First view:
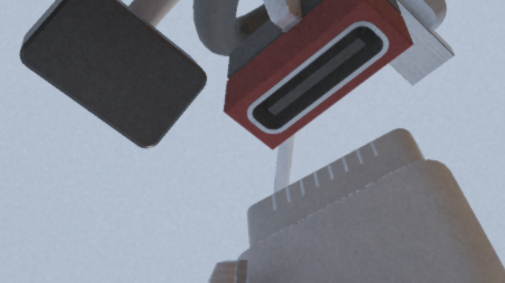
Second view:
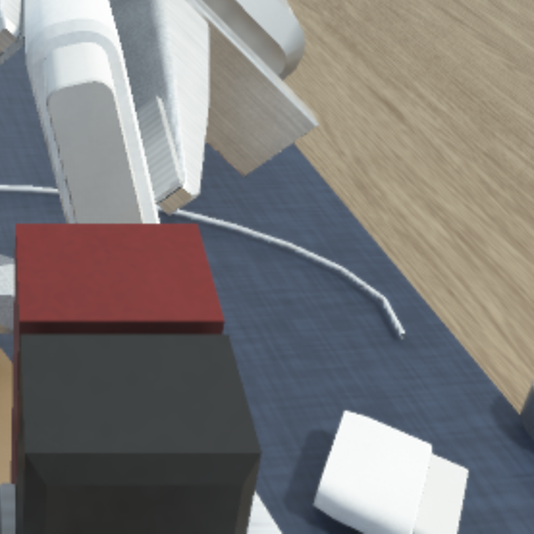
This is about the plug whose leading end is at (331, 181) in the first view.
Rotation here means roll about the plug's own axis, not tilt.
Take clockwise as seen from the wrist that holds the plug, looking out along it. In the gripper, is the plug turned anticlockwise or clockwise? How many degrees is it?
anticlockwise, 30°
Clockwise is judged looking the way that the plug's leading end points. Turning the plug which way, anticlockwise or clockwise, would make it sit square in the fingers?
clockwise
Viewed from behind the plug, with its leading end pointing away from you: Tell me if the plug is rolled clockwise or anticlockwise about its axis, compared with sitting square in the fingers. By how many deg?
anticlockwise, 30°
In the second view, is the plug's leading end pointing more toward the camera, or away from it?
toward
